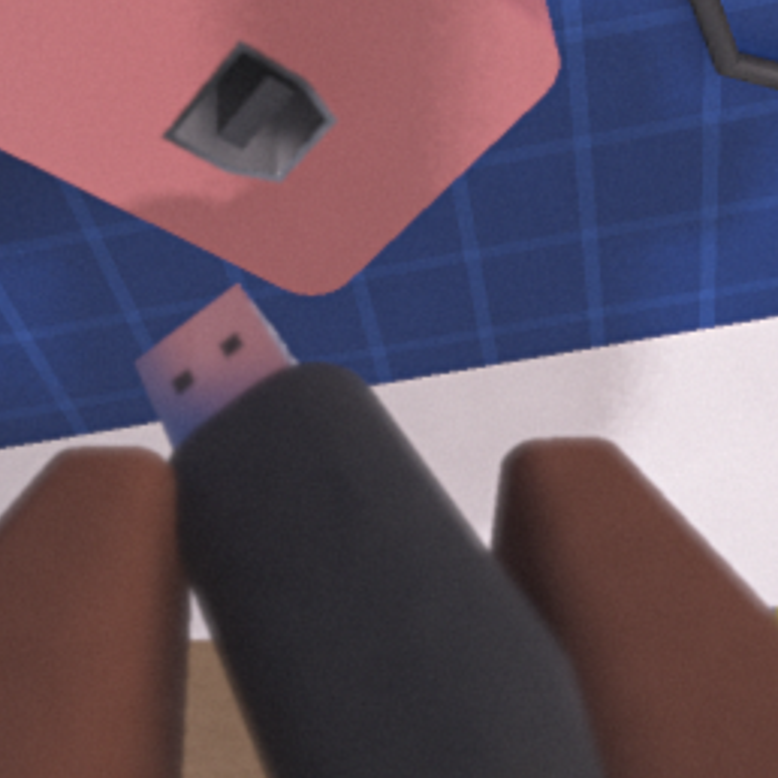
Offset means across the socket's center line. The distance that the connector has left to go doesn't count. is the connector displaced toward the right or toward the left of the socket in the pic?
toward the left
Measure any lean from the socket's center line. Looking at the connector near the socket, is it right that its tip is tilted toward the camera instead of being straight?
No
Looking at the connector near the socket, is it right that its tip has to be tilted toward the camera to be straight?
Yes
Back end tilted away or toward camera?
toward
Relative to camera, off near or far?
Far
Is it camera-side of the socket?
No.
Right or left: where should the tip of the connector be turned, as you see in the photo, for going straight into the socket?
right
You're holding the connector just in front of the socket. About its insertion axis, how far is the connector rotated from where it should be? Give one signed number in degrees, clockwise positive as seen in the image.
+24°
